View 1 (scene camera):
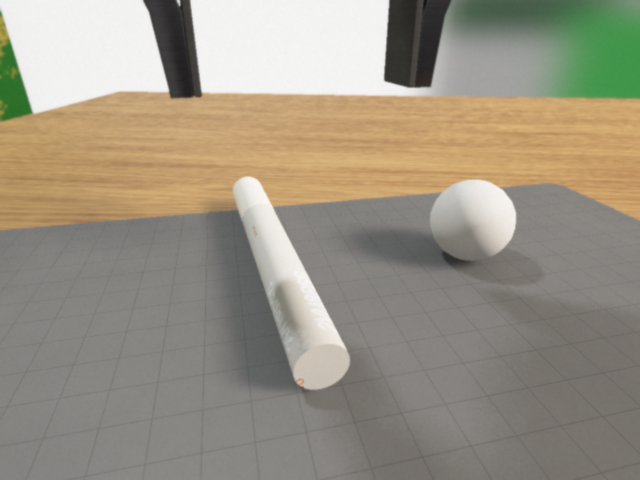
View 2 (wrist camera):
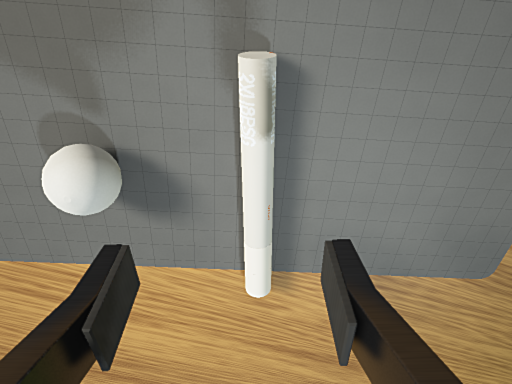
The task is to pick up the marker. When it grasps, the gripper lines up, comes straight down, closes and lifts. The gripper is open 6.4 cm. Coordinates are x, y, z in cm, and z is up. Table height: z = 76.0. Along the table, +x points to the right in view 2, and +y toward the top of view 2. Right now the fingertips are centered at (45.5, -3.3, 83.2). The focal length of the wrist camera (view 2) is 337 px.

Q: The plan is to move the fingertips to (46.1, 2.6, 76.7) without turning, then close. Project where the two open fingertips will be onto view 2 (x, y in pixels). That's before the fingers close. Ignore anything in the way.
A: (169, 45) and (324, 42)

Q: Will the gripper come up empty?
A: No
